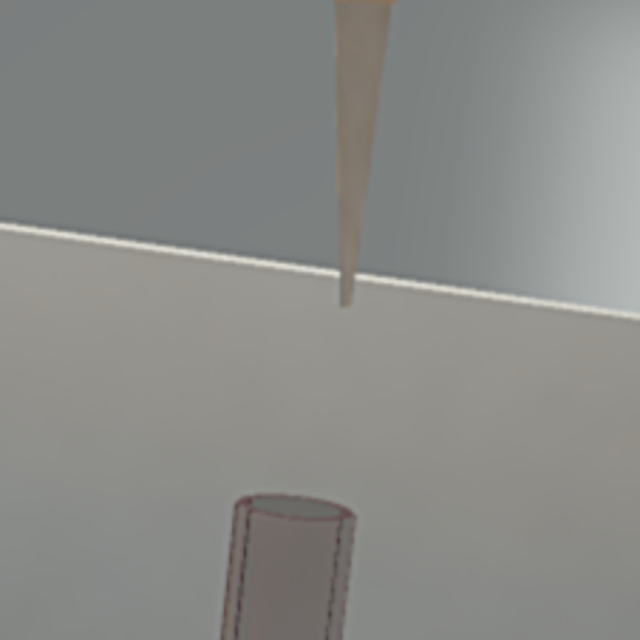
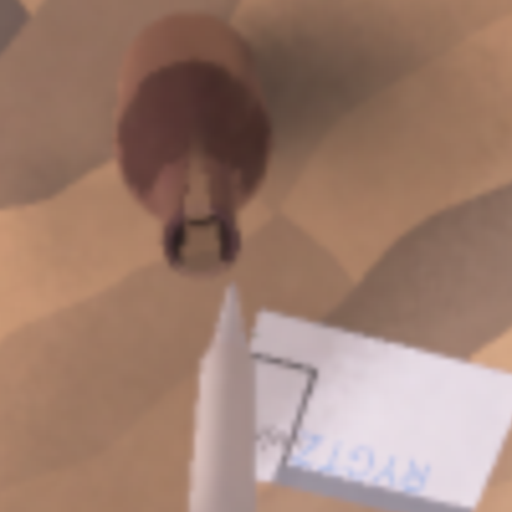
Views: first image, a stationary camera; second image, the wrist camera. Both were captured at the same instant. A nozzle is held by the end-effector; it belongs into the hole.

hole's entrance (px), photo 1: (295,507)
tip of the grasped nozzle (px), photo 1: (345,306)
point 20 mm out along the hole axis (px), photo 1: (313,348)
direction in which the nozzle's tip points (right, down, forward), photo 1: [-0.06, 0.98, 0.18]
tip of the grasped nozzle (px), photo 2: (232,286)
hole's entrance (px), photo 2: (201,242)
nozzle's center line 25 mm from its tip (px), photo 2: (230,341)
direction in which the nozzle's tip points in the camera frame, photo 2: [0.06, -0.55, 0.83]
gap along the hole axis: 26 mm
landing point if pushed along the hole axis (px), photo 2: (226,241)
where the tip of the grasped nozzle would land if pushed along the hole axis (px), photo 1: (321,516)
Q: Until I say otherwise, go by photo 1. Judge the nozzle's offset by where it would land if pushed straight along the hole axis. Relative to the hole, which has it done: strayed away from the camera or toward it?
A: toward
